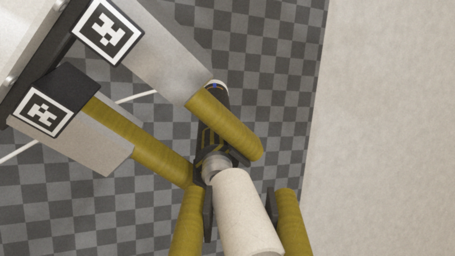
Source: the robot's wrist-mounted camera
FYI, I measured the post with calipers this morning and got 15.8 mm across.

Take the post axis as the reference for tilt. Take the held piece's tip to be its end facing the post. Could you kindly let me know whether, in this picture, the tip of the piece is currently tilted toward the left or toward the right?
The tip is tilted toward the left.
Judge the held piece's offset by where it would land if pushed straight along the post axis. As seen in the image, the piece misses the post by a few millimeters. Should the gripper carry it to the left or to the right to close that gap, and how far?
To the left, 6 mm
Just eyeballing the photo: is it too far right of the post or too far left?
It's too far right.
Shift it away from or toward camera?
Away
